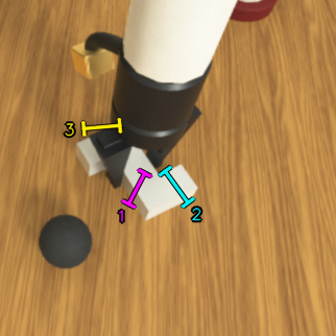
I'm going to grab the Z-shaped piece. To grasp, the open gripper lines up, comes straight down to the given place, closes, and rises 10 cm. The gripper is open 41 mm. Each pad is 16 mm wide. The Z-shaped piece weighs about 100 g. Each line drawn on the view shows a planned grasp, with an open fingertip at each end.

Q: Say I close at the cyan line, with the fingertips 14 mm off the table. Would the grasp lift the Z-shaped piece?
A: Yes
